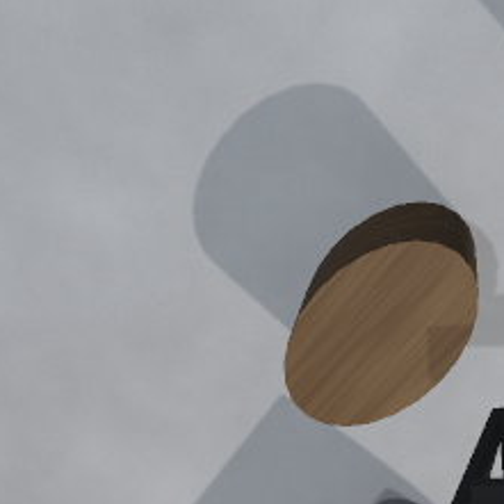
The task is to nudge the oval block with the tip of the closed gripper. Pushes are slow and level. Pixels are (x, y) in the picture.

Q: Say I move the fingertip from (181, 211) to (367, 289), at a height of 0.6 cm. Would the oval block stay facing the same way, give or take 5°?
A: Yes.
